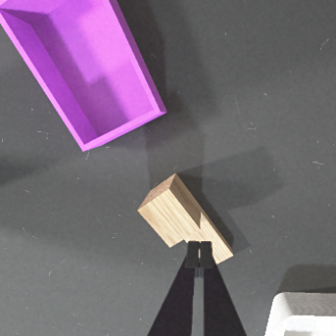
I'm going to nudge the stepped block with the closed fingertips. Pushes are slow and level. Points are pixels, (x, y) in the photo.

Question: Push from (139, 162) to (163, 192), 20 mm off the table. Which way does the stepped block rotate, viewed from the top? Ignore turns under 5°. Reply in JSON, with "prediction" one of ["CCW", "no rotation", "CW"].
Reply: {"prediction": "no rotation"}
